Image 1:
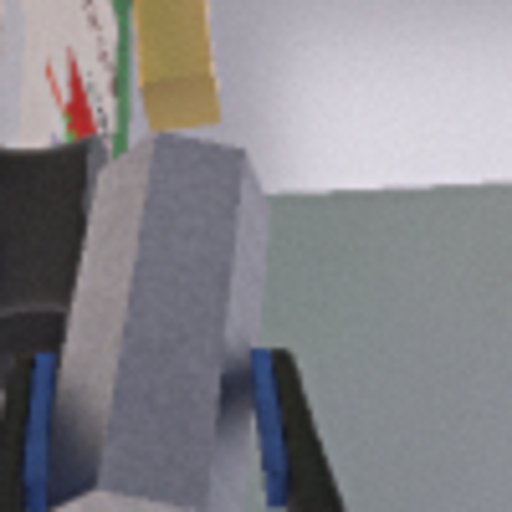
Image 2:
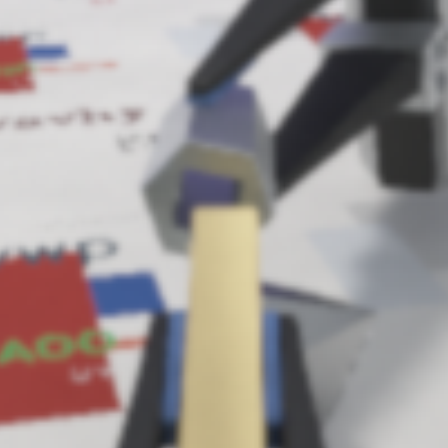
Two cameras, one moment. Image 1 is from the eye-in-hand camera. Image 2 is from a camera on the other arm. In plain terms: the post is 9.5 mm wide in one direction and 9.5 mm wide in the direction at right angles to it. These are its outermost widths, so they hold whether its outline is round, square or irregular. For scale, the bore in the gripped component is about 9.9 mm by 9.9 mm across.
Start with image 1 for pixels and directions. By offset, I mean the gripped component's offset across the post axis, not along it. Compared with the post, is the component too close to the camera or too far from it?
Too far
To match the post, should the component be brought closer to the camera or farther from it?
Closer
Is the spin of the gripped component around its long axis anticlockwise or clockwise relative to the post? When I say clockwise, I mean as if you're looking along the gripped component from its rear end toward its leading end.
anticlockwise
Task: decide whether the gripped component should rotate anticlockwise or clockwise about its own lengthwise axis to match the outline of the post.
clockwise
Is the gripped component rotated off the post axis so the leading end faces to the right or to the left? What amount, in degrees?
11° right
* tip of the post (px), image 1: (181, 103)
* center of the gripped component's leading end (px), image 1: (185, 187)
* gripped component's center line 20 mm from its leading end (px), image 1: (166, 319)
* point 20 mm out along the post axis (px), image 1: (194, 224)
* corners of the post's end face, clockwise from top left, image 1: (138, 83), (213, 71), (222, 123), (150, 134)
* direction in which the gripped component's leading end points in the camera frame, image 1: [0.12, -0.72, 0.69]
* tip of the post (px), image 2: (225, 237)
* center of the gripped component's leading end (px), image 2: (207, 203)
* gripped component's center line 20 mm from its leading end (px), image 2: (212, 168)
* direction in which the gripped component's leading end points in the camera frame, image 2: [-0.03, 0.25, -0.97]
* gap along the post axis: 0.0116 m
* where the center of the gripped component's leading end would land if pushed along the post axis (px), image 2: (205, 241)
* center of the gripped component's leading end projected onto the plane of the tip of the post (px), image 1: (178, 119)
